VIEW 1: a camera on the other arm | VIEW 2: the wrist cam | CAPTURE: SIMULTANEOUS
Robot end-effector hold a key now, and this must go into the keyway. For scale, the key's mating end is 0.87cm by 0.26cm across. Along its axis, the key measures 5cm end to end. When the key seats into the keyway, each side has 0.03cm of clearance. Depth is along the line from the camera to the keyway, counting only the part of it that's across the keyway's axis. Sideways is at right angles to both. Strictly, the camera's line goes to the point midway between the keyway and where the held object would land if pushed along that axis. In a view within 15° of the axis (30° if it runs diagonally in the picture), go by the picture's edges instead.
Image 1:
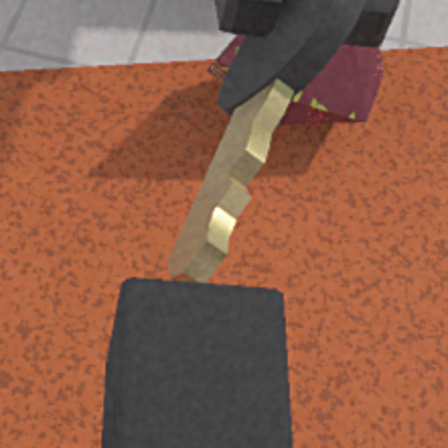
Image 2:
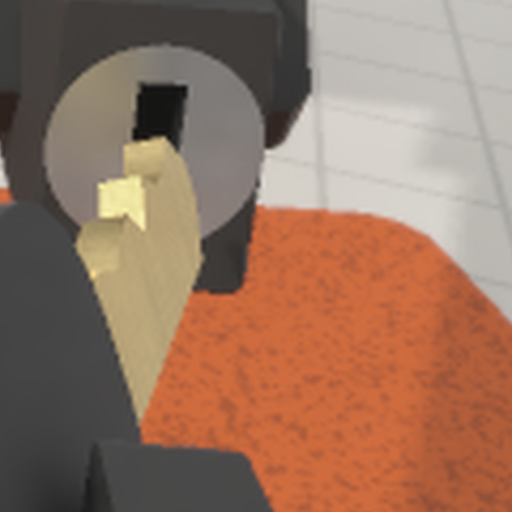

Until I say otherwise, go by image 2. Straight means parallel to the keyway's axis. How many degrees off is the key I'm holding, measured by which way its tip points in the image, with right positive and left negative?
17°
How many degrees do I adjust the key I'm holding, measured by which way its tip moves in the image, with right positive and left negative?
-17°
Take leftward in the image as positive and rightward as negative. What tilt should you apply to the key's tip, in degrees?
17°
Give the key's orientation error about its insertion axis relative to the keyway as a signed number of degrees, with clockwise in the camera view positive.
-24°
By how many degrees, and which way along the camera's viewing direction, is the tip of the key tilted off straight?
11° away from the camera
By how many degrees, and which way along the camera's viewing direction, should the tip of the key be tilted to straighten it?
11° toward the camera
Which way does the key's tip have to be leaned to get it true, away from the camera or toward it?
Toward
